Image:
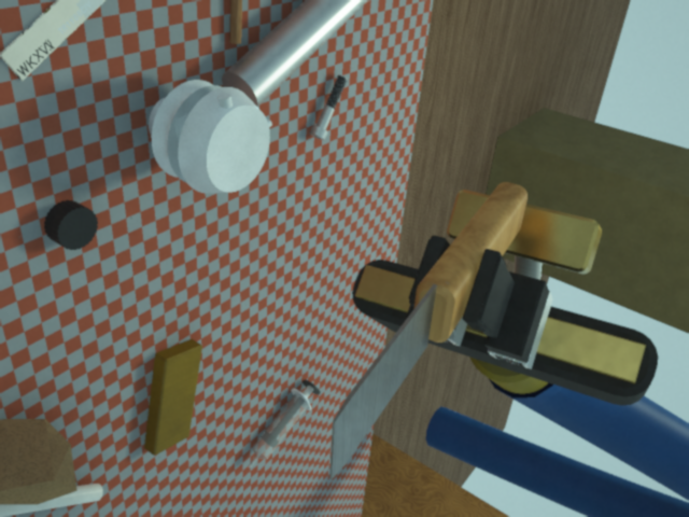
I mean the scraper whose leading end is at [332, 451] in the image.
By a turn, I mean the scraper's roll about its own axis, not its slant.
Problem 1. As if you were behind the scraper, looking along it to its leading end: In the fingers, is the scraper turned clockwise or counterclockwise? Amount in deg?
4° counterclockwise
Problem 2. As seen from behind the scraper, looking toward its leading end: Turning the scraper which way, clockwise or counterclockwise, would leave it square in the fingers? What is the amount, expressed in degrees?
4° clockwise
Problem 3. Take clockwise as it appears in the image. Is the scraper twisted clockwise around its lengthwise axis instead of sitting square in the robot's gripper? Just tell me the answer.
yes
